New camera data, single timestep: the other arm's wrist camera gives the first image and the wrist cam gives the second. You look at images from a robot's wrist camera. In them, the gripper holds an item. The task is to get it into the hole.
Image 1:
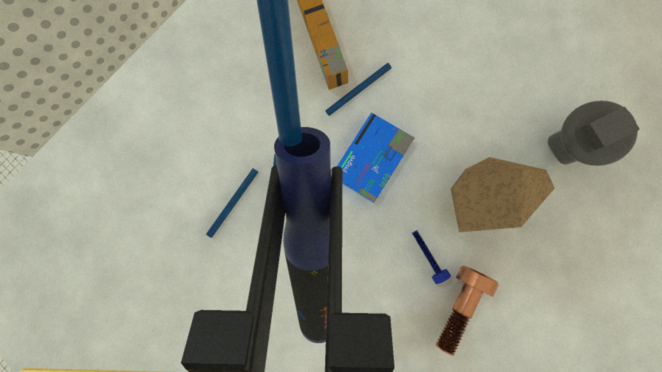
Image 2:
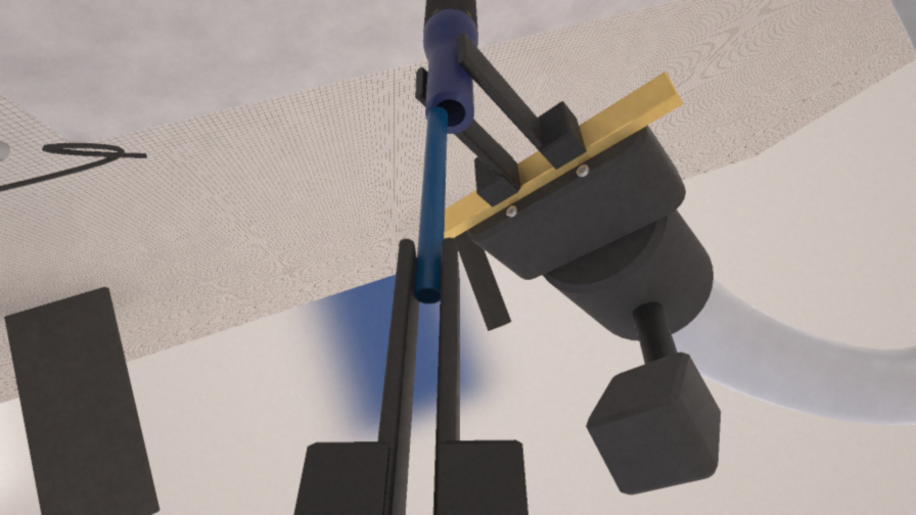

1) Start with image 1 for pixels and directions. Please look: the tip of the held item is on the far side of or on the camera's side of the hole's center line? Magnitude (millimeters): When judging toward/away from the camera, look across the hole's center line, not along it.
Far side, 2.6 mm
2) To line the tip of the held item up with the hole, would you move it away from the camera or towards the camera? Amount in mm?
Towards, 2.6 mm
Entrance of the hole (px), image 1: (302, 144)
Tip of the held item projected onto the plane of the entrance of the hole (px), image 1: (290, 139)
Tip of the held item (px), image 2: (437, 115)
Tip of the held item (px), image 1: (290, 138)
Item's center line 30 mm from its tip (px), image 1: (276, 33)
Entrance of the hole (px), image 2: (449, 113)
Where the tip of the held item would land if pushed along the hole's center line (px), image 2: (437, 115)
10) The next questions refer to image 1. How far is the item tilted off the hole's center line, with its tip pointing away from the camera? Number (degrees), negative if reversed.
0
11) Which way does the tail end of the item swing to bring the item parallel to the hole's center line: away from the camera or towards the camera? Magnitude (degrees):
0 degrees
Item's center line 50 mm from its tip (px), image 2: (431, 228)
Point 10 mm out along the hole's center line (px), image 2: (449, 132)
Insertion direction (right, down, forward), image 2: [0.00, -0.76, 0.65]
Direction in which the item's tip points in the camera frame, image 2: [0.00, -0.76, 0.65]
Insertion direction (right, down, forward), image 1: [0.01, 0.67, 0.74]
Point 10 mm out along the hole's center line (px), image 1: (299, 115)
